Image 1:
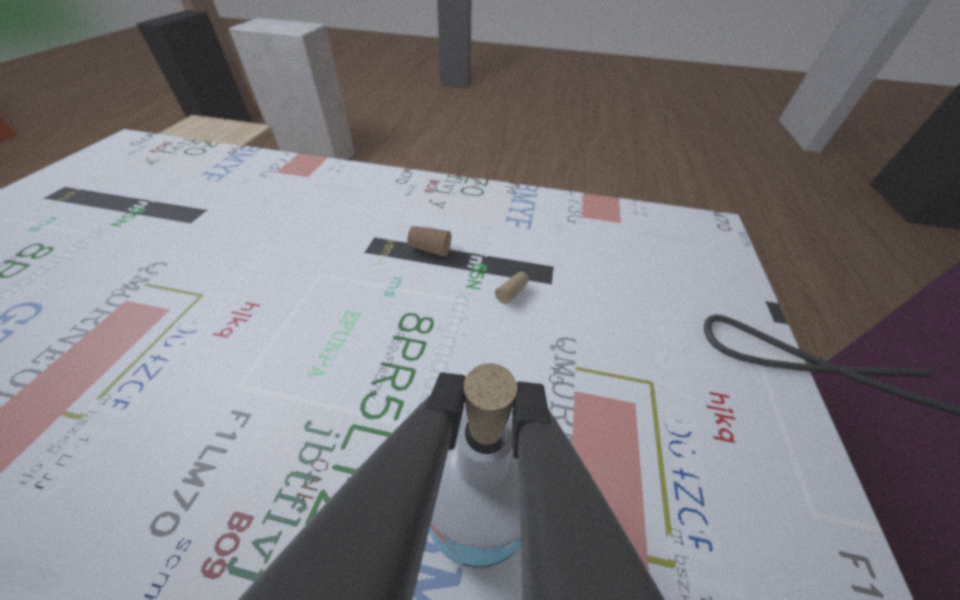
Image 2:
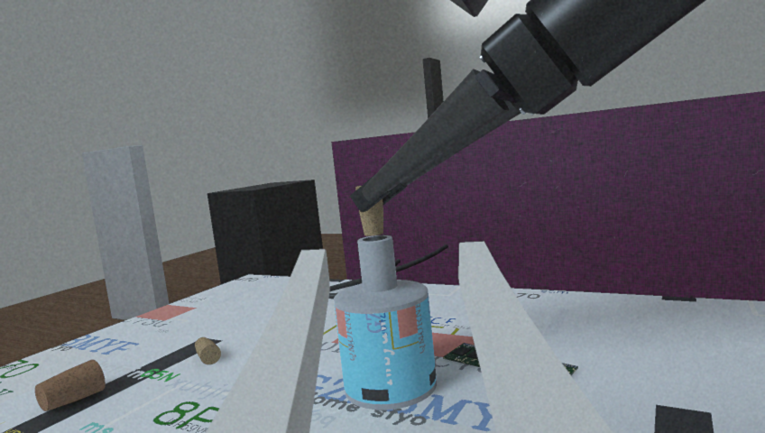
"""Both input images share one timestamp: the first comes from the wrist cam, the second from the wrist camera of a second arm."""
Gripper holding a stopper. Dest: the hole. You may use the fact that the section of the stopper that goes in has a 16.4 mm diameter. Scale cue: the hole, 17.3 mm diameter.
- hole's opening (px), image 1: (486, 432)
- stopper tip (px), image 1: (486, 428)
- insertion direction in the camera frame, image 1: [-0.03, 0.67, 0.74]
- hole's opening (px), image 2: (374, 238)
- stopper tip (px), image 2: (373, 233)
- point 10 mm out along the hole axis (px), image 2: (373, 224)
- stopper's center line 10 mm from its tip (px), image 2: (372, 219)
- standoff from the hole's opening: 3 mm
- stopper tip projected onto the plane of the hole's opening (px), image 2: (374, 238)
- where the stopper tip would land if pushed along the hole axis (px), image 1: (486, 431)
